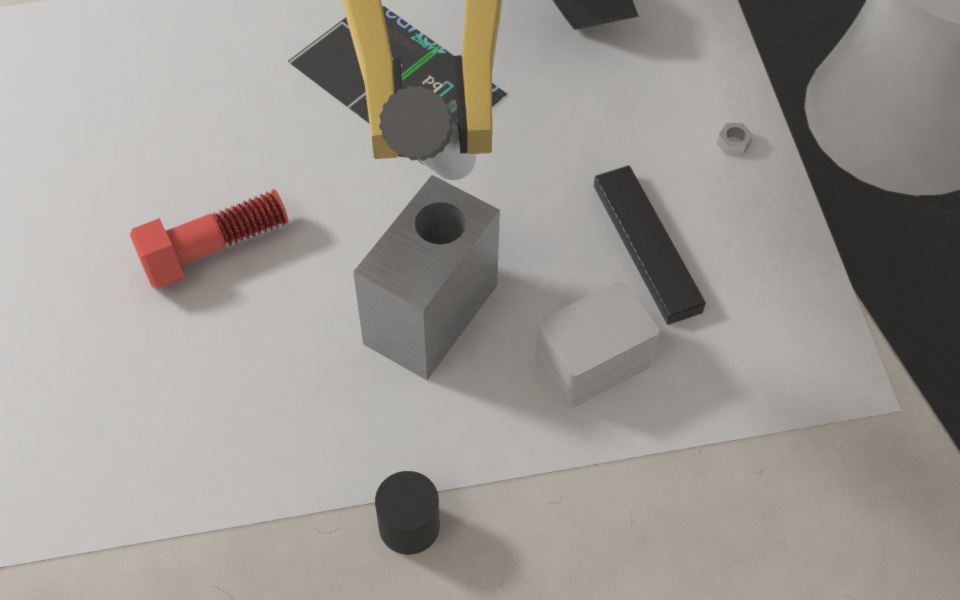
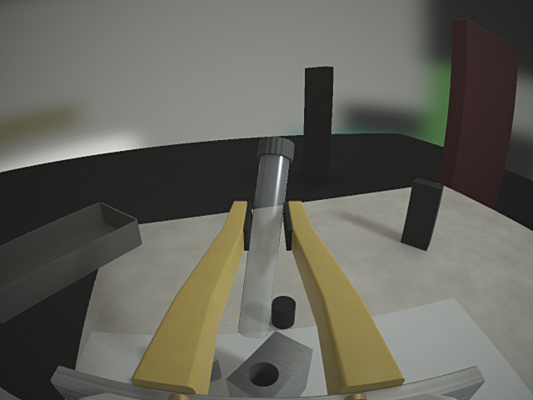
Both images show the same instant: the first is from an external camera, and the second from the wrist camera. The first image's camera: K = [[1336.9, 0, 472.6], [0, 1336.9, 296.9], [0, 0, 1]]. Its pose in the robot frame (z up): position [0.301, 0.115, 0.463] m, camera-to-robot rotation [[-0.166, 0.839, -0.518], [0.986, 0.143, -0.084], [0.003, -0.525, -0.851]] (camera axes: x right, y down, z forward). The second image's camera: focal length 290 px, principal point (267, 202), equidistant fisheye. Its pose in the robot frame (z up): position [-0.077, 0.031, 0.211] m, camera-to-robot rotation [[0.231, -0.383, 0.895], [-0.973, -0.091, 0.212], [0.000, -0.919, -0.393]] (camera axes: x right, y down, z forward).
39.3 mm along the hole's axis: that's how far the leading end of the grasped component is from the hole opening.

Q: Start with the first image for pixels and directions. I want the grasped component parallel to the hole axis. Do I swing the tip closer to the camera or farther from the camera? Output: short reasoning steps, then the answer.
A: Tip at (453, 157)
50 mm back along its center line: (437, 142)
If it were straight, that would be at (452, 60)
The difference has a component of 65.3 px closer to the camera
At about 2.47 px/mm, that's 65.3 / 2.47 = 26.4 mm
Its top leans asin(26.4 / 50) = 32° that way, so its tip points farther from the camera
Final answer: Closer
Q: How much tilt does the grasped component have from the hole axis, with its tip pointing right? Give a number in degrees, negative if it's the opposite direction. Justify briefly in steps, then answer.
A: Tip at (453, 157)
50 mm back along its center line: (437, 142)
If it were straight, that would be at (452, 60)
The difference has a component of 17.0 px left
At about 3.2 px/mm, that's 17.0 / 3.2 = 5.3 mm
Its top leans asin(5.3 / 50) = 6° that way, so its tip points right
Final answer: +6
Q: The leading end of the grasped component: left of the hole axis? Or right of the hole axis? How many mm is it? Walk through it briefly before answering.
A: Tip at (453, 157), hole at (440, 223)
Gap along the axis ≈ 39.3 mm
Pushed straight in, it lands at (454, 222)
Its miss has a component of 14.4 px right
Scale that way ≈ 2.69 px/mm
Offset = 14.4 / 2.69 = 5.4 mm
Final answer: 5.4 mm right
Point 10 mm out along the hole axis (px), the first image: (439, 207)
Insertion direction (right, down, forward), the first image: [0.00, 0.53, 0.85]
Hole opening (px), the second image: (263, 374)
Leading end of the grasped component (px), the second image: (252, 334)
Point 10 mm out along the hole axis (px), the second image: (263, 365)
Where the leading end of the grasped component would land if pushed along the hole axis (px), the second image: (254, 373)
